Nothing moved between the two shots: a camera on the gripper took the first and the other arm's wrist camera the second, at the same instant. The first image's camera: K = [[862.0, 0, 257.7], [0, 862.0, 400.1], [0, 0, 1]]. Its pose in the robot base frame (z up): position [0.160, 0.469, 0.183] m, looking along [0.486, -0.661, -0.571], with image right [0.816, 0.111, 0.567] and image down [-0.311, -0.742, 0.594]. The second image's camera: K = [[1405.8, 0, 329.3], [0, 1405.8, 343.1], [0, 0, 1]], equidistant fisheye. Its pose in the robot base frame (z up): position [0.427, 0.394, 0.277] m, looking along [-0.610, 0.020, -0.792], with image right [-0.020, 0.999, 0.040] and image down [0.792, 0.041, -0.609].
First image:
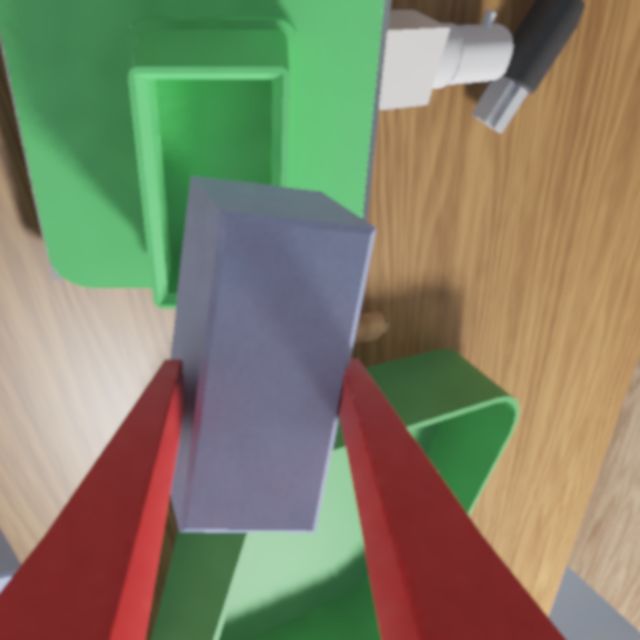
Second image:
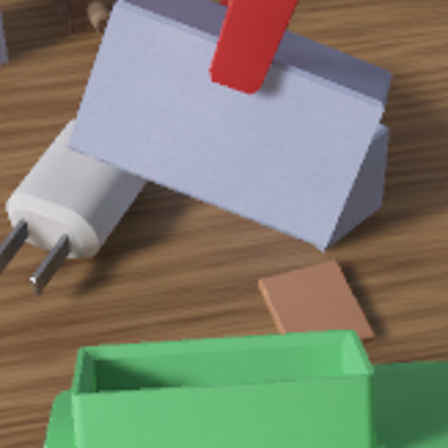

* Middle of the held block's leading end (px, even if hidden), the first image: x=235, y=324
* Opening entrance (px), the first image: x=214, y=202
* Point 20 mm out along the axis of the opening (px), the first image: x=210, y=258
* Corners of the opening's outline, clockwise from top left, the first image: x=145, y=83, x=273, y=83, x=270, y=298, x=166, y=298
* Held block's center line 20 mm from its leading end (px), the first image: x=259, y=364
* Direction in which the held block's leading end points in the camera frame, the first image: [-0.21, -0.40, 0.89]
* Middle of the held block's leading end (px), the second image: x=205, y=179
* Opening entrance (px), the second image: x=220, y=360
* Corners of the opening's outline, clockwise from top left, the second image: x=93, y=350, x=341, y=334, x=357, y=371, x=87, y=389
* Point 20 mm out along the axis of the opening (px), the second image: x=214, y=266
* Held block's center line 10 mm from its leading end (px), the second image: x=222, y=133
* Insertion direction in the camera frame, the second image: [0.03, 0.95, 0.31]
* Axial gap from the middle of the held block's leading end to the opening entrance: 38.9 mm
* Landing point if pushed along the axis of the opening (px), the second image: x=216, y=369
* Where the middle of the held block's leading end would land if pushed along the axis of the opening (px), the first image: x=239, y=205
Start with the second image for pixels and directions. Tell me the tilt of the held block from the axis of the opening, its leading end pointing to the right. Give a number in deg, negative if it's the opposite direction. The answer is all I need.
-22
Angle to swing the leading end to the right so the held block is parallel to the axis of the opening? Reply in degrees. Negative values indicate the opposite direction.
22
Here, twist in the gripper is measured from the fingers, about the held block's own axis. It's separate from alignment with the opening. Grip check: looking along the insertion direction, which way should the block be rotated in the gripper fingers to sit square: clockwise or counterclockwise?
Counterclockwise
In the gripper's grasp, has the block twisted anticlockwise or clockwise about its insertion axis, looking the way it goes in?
Clockwise
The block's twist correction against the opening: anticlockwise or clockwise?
The twist correction is anticlockwise.
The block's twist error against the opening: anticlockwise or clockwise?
The twist error is clockwise.
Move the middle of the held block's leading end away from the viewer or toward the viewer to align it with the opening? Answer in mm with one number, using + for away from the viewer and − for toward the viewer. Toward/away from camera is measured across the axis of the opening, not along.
5.3
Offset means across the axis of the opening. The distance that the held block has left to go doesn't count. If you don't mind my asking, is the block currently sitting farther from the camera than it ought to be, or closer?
closer
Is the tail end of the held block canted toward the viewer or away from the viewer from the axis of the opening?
Toward
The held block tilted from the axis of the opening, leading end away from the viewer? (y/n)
Yes
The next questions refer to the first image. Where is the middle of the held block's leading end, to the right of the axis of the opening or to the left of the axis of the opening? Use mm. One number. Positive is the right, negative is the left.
5.3
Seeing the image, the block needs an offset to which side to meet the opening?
The left
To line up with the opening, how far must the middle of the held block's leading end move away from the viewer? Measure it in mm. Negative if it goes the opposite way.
-0.6
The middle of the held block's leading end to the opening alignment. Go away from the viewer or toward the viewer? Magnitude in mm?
0.6 mm toward
